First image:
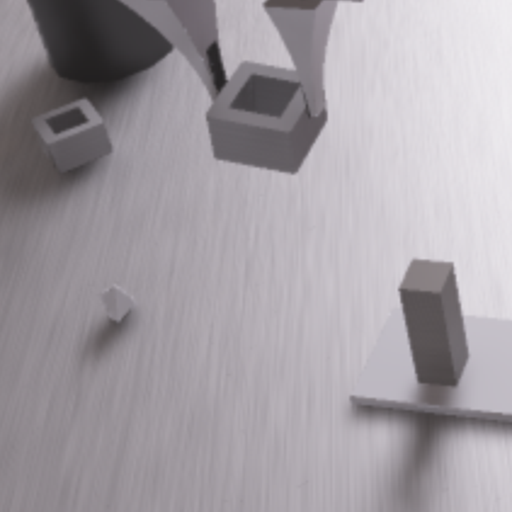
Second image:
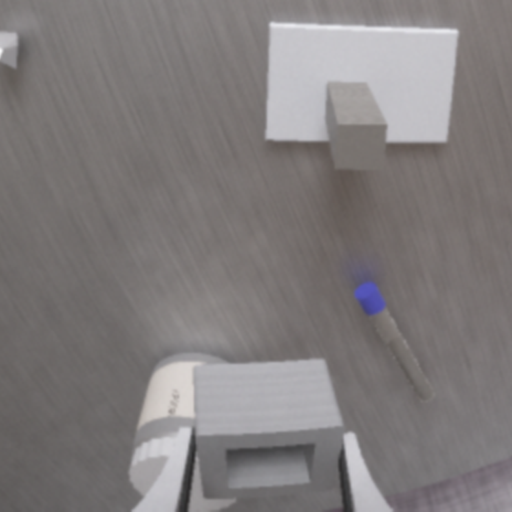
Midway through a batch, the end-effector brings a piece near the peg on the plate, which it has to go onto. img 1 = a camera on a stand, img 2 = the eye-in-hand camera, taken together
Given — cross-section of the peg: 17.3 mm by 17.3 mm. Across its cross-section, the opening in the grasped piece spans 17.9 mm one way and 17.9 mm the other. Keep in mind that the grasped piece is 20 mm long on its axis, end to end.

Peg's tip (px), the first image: (426, 275)
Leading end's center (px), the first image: (272, 138)
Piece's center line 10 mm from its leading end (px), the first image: (269, 116)
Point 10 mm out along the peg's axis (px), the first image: (422, 256)
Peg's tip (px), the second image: (361, 147)
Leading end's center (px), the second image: (259, 400)
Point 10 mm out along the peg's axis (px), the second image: (364, 158)
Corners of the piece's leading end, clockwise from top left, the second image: (192, 363), (326, 357), (317, 428), (199, 434)
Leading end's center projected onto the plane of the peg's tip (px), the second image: (267, 221)
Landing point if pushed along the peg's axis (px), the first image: (320, 323)
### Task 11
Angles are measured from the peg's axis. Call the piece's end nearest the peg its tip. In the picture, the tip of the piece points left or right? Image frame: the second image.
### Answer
left
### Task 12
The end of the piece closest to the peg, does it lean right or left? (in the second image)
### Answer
It leans left.
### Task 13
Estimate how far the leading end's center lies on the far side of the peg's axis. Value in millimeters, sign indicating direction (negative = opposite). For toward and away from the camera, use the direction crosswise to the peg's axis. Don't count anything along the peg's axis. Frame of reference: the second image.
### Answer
26.1
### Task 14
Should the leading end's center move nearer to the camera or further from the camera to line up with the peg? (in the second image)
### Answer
Nearer
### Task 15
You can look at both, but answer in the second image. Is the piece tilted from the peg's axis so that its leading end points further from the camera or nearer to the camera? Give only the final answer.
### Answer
Nearer
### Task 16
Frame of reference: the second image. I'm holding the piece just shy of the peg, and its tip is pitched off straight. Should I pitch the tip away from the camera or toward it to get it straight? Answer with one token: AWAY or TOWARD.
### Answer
AWAY
